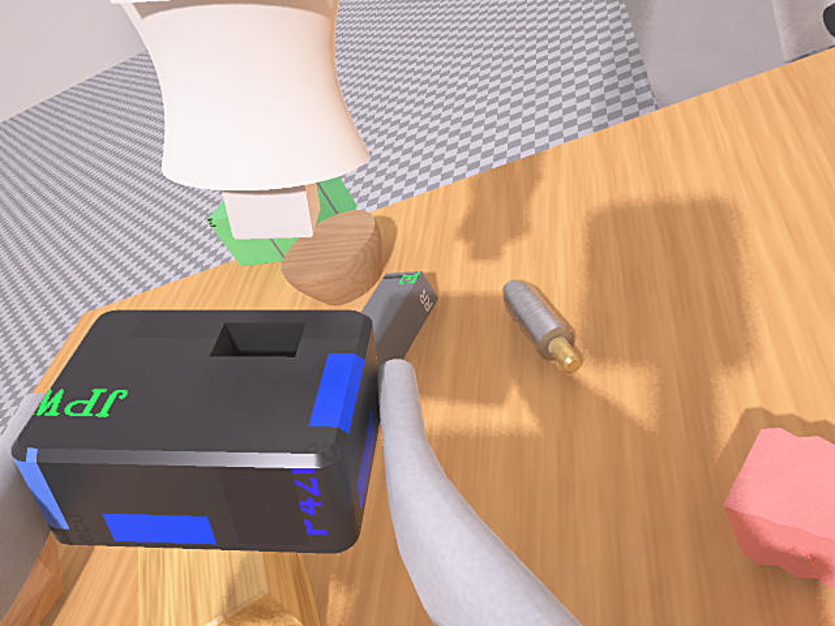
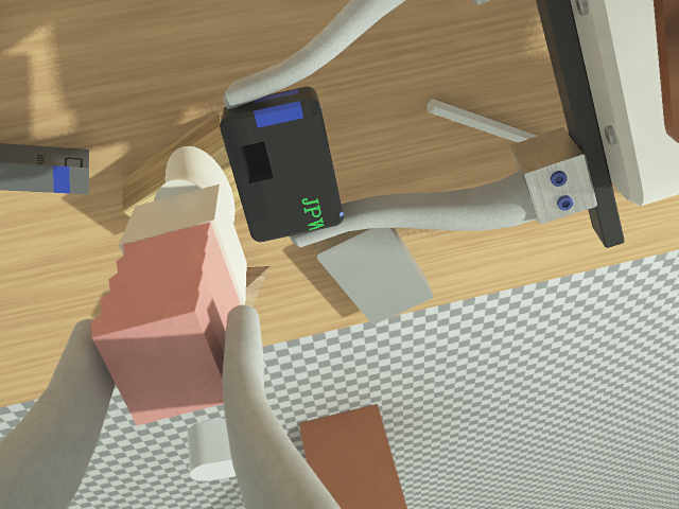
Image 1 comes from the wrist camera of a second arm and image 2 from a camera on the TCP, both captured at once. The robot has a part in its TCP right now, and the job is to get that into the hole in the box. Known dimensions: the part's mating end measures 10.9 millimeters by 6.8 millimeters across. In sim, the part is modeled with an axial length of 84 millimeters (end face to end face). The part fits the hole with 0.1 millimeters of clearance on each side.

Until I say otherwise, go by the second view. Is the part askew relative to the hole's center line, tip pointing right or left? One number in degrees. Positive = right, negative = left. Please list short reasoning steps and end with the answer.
Tip at (203, 182)
50 mm back along its center line: (185, 270)
If it were straight, that would be at (182, 270)
The difference has a component of 2.4 px right
At about 5.02 px/mm, that's 2.4 / 5.02 = 0.5 mm
Its tail end leans asin(0.5 / 50) = 1° that way, so its tip points left
Answer: -1

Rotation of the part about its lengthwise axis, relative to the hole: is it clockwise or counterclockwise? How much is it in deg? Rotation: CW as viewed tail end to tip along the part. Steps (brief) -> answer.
Across its tip, its midline runs from (192, 185) to (215, 179)
Matched to the hole, that would run from (191, 184) to (215, 179)
So it's rolled about 2° counterclockwise
Answer: counterclockwise, 2°

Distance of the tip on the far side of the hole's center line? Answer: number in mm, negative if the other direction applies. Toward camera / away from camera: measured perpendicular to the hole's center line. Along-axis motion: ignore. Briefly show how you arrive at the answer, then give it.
The second view: tip at (203, 182), hole at (256, 162)
The first view: tip at (278, 225), hole at (258, 339)
Let g be the gap along the axis, d the offset away from the second view's camera, and s the offset to the right in the second view
s ≈ -13.6 mm
In the second view it looks 6.0 mm out along the axis: 0.33 g + 0.94 d + 0.1 s = 6.0
In the first view it looks 14.7 mm out along the axis: 0.8 g + 0.42 d - 0.43 s = 14.7
Solving: g = 8.5 mm, d = 4.8 mm
Answer: 4.8

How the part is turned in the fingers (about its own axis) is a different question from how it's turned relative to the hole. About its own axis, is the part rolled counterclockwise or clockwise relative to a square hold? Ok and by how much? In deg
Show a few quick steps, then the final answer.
Across its tip, its midline runs from (192, 185) to (215, 179)
Square in the fingers, that would run from (191, 183) to (215, 181)
So it's rolled about 11° counterclockwise
Answer: counterclockwise, 11°
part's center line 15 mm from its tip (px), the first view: (257, 124)
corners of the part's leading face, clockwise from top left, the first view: (246, 215), (318, 212), (311, 237), (235, 239)
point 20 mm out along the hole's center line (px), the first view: (227, 204)
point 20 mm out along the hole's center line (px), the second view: (255, 188)
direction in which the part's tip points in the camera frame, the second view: [-0.11, -0.46, 0.88]
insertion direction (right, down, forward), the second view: [-0.10, -0.46, 0.88]
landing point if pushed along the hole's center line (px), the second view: (206, 171)
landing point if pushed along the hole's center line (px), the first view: (288, 276)

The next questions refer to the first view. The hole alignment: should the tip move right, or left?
left

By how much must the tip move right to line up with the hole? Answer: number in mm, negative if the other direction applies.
-5.6
